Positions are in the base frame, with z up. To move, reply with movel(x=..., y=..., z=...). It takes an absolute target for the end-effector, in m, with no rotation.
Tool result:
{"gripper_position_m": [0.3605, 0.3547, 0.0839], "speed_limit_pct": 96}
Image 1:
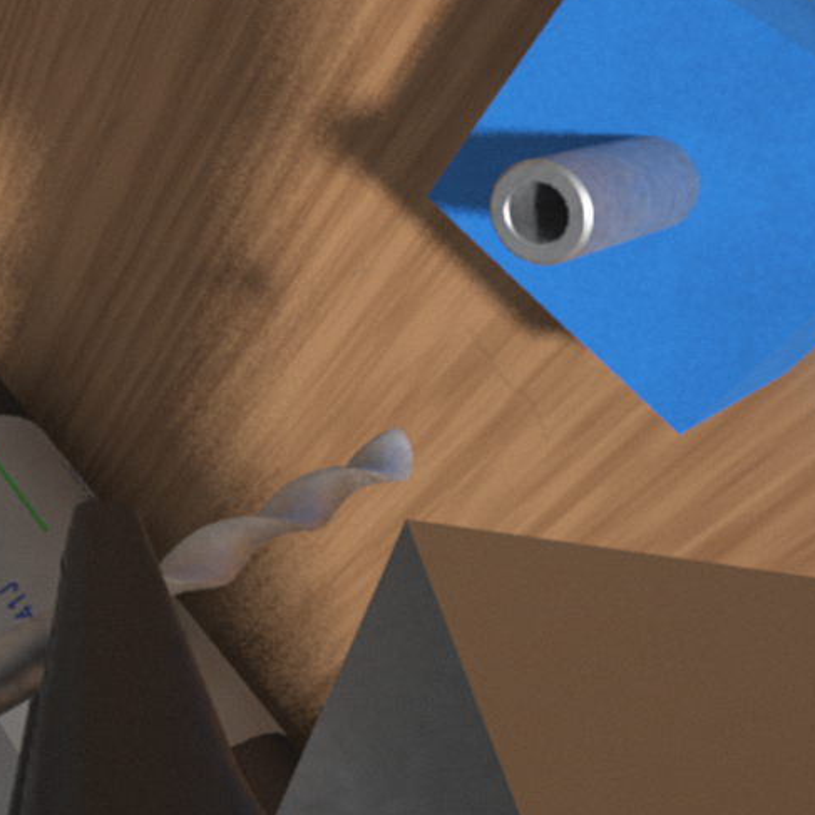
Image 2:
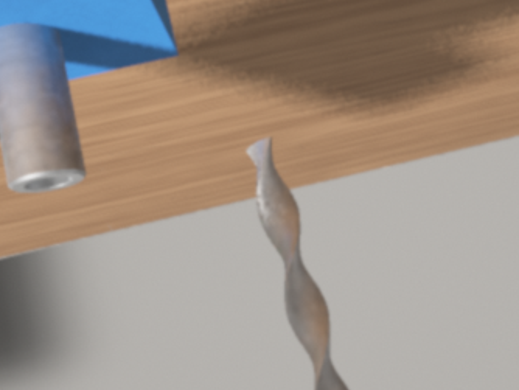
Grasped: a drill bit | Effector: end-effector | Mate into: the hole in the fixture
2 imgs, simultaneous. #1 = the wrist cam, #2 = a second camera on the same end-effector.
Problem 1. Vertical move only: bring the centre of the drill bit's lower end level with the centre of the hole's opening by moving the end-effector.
movel(x=0.3605, y=0.3547, z=0.0814)
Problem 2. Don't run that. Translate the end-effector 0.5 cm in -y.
movel(x=0.3605, y=0.3497, z=0.0839)
